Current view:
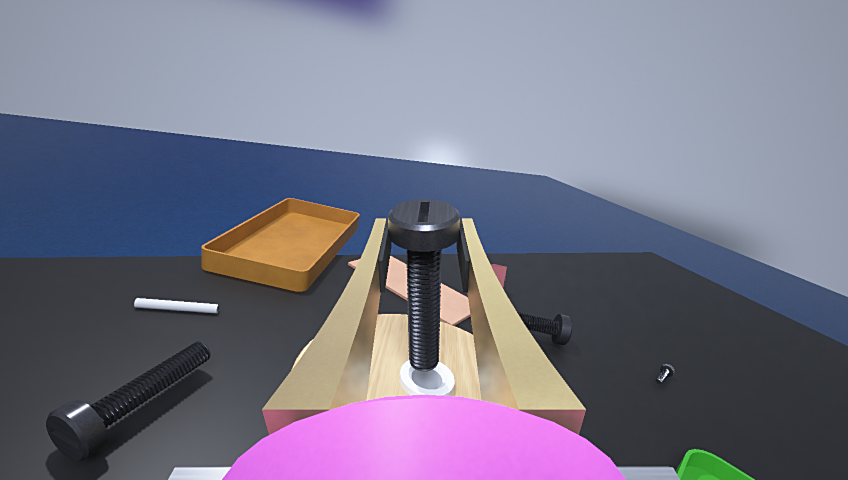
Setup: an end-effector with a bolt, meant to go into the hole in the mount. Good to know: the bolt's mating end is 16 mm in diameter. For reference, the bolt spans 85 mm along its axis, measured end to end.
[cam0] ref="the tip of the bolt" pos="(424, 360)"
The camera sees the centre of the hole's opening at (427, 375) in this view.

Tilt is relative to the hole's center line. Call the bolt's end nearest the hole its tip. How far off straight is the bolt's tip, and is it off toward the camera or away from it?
9°, away from the camera

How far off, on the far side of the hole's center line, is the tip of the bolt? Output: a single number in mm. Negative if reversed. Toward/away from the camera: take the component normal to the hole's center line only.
+0.1

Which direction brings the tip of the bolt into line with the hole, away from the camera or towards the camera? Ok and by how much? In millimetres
Towards, 0.1 mm

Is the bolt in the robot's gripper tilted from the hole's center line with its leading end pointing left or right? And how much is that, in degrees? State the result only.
Right, 10°

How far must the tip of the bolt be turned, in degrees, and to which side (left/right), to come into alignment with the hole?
10 degrees, left
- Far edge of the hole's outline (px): (430, 365)
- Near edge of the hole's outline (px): (425, 385)
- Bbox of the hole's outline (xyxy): [412, 364, 443, 386]
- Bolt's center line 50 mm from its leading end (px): (424, 281)
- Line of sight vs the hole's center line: 51°

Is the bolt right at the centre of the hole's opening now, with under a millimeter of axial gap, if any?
No
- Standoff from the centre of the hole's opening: 8.0 mm
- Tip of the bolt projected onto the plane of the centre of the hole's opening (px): (421, 373)
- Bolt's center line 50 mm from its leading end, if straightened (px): (444, 276)
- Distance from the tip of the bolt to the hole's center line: 3.7 mm
